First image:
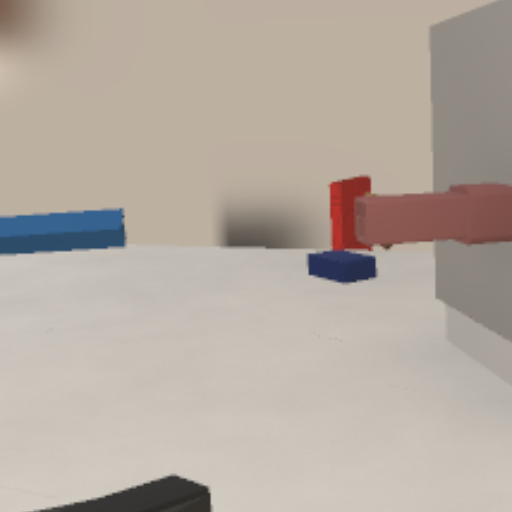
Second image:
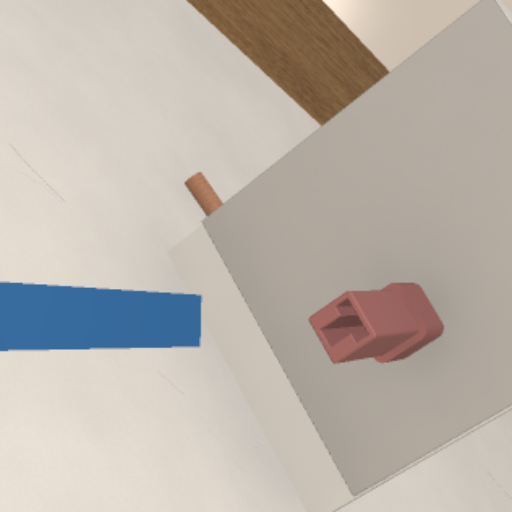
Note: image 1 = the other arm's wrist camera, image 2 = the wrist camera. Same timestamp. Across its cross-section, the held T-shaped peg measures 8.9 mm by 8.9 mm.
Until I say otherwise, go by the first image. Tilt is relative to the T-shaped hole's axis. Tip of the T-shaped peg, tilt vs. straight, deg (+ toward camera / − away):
3°
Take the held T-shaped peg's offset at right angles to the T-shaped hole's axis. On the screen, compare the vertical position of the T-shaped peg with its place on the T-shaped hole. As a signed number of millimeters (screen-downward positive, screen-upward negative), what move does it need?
+1.9 mm
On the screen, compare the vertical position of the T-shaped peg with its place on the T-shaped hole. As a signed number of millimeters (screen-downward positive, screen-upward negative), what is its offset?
-1.9 mm
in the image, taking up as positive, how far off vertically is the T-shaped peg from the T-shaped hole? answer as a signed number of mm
+1.9 mm
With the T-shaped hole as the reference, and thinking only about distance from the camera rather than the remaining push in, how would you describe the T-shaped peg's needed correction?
Closer to the camera
